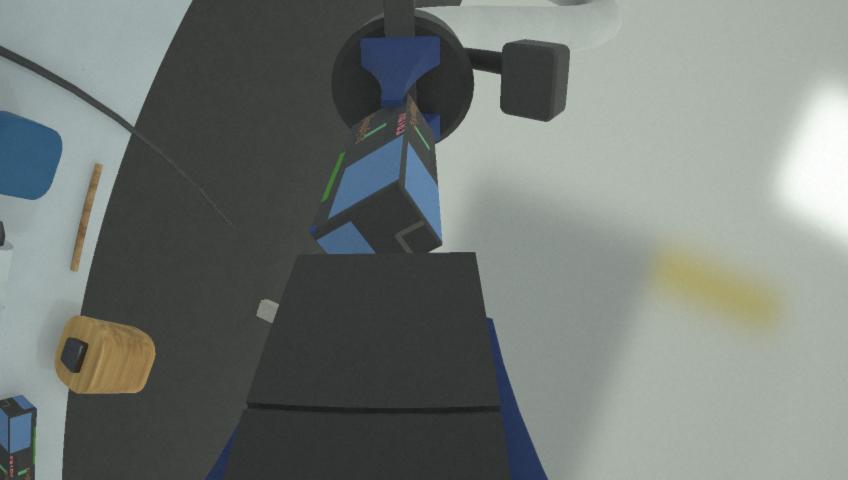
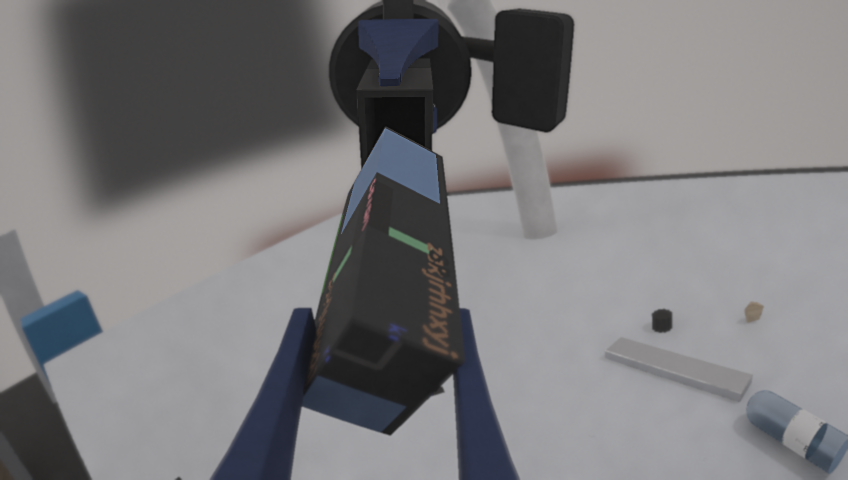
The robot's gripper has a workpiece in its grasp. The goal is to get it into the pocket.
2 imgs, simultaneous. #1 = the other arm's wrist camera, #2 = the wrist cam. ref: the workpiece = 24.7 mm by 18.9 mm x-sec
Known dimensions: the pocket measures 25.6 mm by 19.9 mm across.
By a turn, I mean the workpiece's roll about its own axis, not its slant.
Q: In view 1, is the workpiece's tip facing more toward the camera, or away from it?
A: Toward
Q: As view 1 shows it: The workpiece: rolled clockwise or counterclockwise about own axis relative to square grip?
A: Counterclockwise
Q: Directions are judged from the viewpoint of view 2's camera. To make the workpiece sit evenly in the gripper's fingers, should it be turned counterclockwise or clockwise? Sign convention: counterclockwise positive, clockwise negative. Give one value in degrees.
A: 30.0
